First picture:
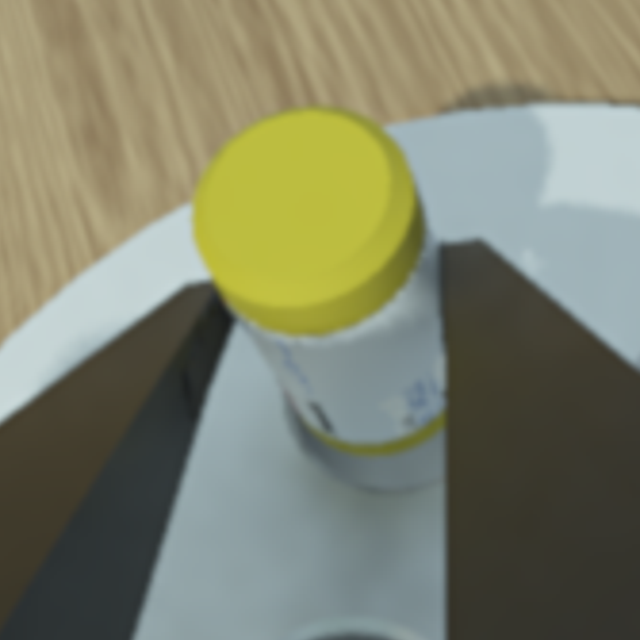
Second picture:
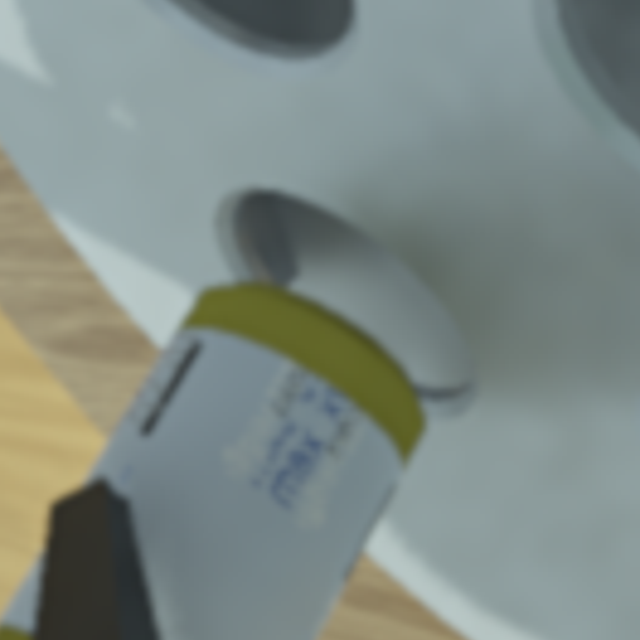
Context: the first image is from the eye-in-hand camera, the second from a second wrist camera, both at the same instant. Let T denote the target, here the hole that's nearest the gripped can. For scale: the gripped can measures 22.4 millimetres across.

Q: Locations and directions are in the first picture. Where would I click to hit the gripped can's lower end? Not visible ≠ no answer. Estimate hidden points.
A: (383, 373)

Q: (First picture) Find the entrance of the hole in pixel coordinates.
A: (393, 387)

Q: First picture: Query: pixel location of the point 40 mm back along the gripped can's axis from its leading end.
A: (308, 216)

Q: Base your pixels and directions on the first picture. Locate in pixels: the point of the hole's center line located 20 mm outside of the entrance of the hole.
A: (387, 305)

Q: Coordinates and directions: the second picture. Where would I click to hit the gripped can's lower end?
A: (317, 346)

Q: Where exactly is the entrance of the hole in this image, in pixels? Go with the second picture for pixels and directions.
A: (339, 304)

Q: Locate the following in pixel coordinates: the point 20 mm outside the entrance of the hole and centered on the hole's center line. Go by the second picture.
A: (203, 466)

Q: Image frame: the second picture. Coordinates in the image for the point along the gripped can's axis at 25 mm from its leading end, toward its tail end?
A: (179, 590)

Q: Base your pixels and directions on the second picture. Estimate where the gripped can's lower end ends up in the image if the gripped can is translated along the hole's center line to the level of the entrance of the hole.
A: (345, 313)

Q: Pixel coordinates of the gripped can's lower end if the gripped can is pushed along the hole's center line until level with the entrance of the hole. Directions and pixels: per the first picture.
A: (385, 389)

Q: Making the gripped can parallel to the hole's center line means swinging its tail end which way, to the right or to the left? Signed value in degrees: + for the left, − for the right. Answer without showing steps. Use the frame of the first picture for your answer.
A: -8.7

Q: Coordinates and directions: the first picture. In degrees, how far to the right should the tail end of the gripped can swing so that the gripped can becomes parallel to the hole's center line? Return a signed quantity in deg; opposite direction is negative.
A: 8.7

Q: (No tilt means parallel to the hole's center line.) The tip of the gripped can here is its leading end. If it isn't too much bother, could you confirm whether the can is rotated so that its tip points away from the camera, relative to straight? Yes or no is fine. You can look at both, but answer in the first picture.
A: Yes

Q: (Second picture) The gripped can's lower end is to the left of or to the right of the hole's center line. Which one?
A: right
